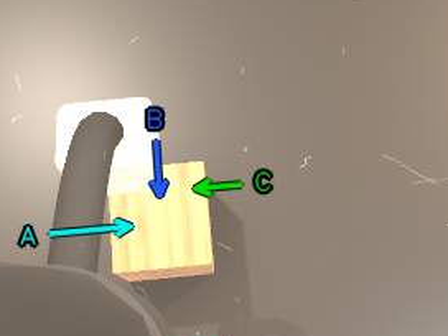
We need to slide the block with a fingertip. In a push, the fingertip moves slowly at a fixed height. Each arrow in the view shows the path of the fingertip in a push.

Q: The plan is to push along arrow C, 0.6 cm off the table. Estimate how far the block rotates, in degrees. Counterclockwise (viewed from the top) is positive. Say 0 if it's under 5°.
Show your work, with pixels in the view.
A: The push goes from (240, 184) to (195, 188).
In the view, it goes mostly left.
The center of mass is at (164, 224). Projected to the push's height, it's at (167, 230).
The push's line passes above the center of mass.
Pushing left, above the center of mass, turns it counterclockwise.
Answer: 20
